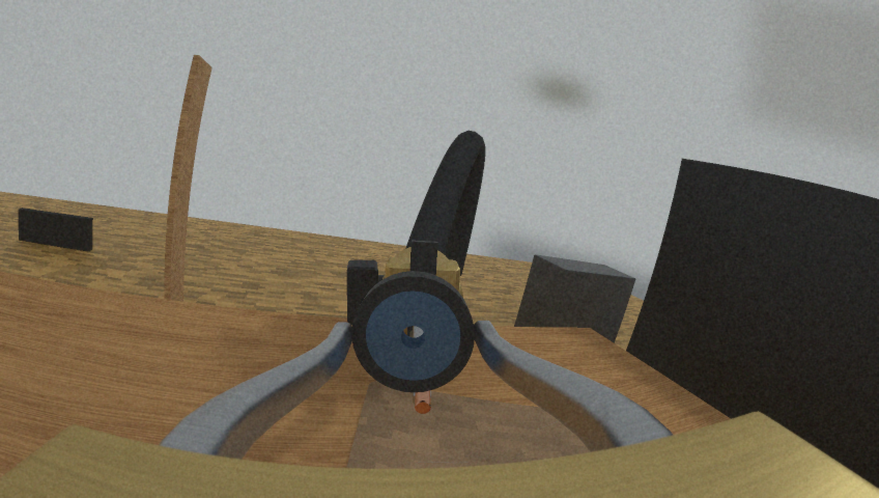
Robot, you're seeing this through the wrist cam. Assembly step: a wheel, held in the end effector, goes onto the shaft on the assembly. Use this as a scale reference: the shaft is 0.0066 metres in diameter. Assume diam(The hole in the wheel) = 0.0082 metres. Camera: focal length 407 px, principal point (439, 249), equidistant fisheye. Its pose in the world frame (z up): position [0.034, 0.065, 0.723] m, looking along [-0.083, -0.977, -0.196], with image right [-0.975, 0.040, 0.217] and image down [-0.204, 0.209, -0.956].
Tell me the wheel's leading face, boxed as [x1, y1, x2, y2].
[357, 271, 470, 378]

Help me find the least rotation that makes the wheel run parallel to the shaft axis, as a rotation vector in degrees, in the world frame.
[-3, 0, 2]

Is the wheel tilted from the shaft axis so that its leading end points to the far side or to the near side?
Far side

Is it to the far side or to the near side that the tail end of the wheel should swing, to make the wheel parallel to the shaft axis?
Far side

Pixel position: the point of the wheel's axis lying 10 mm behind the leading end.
(413, 335)

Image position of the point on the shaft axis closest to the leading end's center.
(423, 412)

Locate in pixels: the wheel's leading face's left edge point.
(357, 326)

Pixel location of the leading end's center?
(413, 327)

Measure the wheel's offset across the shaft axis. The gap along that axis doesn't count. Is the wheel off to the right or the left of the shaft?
It's off to the left.

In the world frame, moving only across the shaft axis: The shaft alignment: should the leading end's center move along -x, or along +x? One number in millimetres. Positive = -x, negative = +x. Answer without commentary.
10.7

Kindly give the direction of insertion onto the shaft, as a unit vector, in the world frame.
[0.00, -1.00, -0.05]

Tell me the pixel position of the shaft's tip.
(422, 407)

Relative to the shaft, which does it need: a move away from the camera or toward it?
away

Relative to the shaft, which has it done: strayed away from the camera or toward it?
toward
